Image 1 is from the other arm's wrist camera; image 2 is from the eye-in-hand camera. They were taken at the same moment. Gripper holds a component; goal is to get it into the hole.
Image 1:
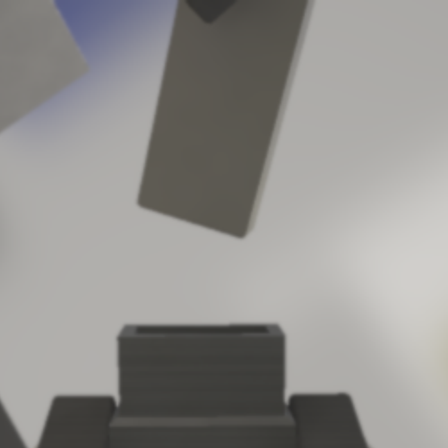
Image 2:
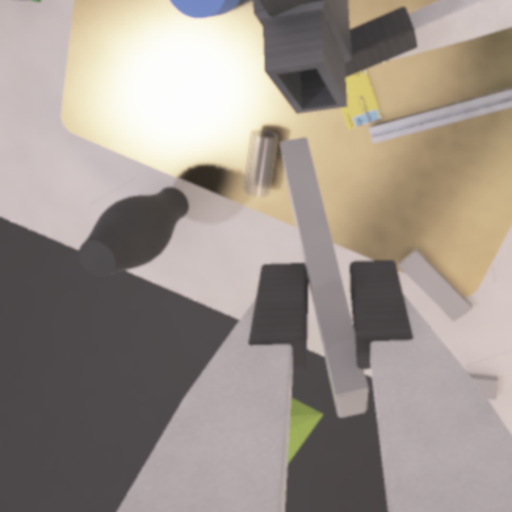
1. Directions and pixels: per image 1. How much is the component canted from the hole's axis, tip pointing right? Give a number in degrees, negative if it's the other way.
-14
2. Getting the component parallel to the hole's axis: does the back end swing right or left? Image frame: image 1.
Left
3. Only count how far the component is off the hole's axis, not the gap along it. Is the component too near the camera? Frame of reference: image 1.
No
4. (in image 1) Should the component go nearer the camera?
Yes
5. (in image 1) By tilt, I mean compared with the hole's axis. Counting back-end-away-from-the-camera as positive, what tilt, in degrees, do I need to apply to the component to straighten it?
13 degrees
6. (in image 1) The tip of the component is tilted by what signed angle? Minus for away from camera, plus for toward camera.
-13°
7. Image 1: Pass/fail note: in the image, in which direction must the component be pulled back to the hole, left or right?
Right
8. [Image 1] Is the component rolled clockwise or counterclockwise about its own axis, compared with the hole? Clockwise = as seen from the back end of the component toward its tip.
Clockwise
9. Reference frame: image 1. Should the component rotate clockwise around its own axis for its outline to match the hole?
No
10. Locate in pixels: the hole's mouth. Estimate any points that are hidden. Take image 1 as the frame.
[201, 329]
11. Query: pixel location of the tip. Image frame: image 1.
[194, 220]
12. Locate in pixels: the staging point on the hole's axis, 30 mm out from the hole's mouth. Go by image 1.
[199, 122]
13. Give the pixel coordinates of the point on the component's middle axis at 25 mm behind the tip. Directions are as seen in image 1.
[236, 46]
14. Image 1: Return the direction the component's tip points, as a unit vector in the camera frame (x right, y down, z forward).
[-0.24, 0.86, 0.45]
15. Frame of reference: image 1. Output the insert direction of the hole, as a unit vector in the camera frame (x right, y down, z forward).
[0.01, 0.97, 0.25]
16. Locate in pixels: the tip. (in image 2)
[296, 160]
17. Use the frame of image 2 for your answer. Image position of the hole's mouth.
[308, 90]
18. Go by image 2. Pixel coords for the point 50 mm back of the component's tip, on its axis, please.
[343, 363]
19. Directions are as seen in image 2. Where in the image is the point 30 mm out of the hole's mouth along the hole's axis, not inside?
[314, 215]
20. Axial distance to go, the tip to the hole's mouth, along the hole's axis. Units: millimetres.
16.2 mm
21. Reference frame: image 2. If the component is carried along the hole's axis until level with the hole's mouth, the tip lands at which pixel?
[293, 94]
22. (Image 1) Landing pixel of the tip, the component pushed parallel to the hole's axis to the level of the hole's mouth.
[196, 326]
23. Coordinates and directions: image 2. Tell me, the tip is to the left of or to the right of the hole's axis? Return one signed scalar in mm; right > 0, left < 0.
-3.7
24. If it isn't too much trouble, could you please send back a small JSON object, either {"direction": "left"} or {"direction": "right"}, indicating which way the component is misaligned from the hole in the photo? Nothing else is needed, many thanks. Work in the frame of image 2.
{"direction": "left"}
